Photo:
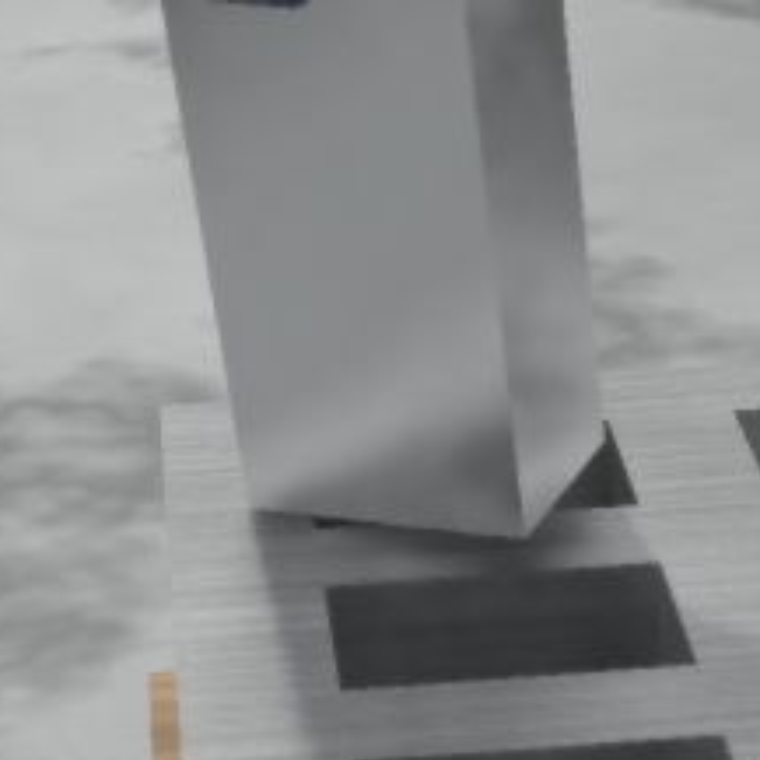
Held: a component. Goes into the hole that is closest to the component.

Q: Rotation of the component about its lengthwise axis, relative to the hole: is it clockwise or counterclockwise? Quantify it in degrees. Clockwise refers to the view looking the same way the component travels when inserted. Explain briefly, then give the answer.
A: Across its tip, its midline runs from [293, 462] to [566, 490]
Matched to the hole, that would run from [277, 502] to [577, 450]
So it's rolled about 31° clockwise
=> 31° clockwise
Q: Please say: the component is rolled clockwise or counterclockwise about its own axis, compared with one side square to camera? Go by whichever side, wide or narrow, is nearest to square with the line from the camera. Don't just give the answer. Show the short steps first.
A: Across its tip, its midline runs from [293, 462] to [566, 490]
Square to the camera, that would run from [277, 499] to [577, 453]
So it's rolled about 29° clockwise
=> clockwise
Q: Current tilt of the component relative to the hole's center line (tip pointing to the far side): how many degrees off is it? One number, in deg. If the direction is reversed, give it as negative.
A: 4
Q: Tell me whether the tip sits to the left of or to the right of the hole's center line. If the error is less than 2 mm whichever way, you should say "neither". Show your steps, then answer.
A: Tip at [426, 476], hole at [465, 473]
Gap along the axis ≈ 1.7 mm
Pushed straight in, it lands at [427, 495]
Its miss has a component of 38.6 px left
Scale that way ≈ 12.11 px/mm
Offset = 38.6 / 12.11 = 3.2 mm
=> left
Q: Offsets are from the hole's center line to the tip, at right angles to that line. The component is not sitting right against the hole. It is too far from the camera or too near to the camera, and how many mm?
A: Too near to the camera, by 4.3 mm.
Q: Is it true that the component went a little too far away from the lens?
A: No
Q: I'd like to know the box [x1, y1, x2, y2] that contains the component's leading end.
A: [249, 417, 605, 540]
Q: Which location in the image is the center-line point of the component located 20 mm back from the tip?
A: [396, 249]
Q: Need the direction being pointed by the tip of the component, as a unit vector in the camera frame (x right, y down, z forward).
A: [0.17, 0.78, 0.61]
